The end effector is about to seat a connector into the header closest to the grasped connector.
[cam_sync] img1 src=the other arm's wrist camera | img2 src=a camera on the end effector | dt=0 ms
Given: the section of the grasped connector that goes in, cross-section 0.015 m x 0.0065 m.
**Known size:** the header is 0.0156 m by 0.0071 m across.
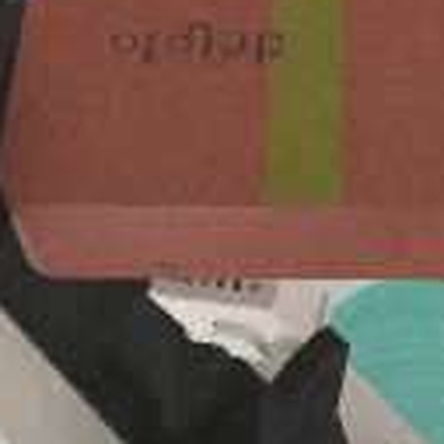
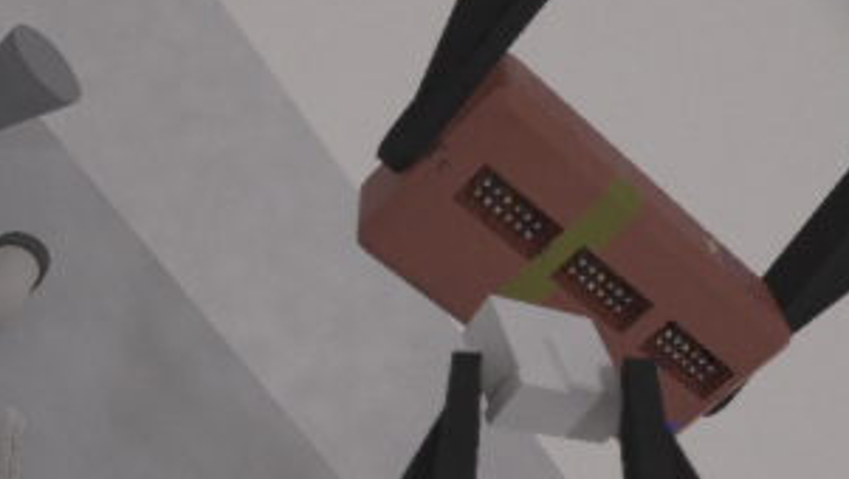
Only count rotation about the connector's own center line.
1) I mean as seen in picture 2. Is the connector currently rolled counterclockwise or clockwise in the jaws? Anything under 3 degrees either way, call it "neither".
clockwise

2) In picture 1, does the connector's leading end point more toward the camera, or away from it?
toward

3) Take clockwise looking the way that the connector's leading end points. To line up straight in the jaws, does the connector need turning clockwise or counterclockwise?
counterclockwise
